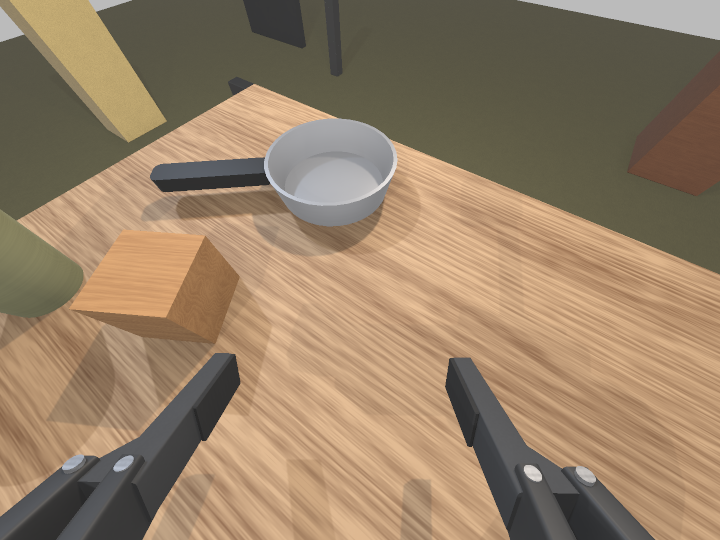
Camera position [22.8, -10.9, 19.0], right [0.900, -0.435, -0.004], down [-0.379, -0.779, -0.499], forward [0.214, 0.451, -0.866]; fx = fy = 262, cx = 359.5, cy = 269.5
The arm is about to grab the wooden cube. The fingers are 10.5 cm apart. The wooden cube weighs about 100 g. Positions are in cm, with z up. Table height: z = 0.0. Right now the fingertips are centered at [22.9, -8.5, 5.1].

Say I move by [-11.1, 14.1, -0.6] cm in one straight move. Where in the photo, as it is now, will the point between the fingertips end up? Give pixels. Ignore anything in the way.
[107, 248]

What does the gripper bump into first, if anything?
The wooden cube

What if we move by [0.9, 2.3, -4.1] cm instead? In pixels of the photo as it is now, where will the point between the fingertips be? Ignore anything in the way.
[344, 342]

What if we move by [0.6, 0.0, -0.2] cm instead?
[352, 365]

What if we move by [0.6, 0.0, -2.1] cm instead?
[353, 371]
